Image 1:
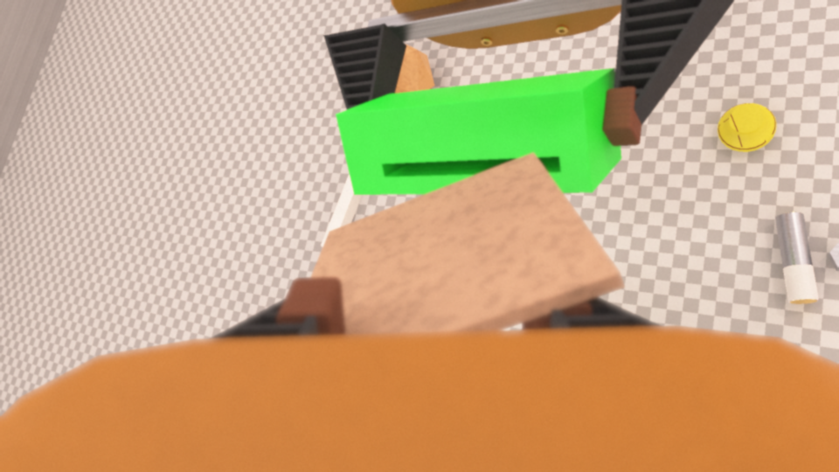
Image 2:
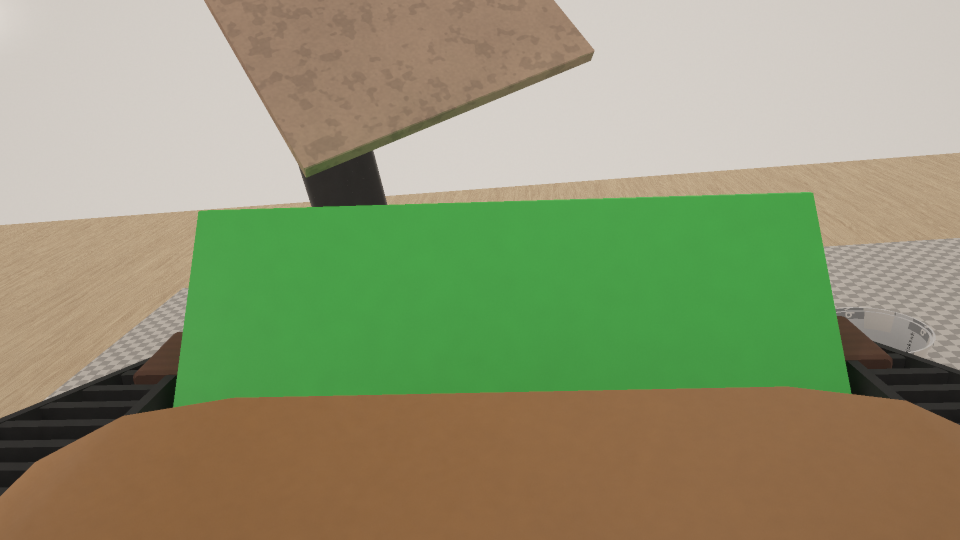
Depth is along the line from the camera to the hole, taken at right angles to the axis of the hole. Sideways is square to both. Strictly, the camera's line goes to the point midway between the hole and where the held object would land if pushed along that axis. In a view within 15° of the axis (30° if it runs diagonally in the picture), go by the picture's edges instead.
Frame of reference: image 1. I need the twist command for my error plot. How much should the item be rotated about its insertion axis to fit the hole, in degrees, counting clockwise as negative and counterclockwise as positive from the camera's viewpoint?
-11.3°
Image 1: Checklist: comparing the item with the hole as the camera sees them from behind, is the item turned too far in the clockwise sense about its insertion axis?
No
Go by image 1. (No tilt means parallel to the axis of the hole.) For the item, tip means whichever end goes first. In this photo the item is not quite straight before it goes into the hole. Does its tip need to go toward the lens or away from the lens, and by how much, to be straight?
Toward the lens, 26.8°
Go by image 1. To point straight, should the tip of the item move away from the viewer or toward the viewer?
toward
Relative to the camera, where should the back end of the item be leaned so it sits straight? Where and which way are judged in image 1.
Away from the camera
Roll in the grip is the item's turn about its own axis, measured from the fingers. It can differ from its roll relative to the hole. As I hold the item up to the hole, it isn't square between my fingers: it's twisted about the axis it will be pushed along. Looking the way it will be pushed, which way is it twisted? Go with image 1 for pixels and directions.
Counterclockwise
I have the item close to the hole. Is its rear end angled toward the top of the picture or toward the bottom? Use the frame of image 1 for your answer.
Bottom
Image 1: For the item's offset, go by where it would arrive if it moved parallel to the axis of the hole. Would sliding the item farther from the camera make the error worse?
No
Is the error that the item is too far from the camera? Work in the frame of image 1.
No
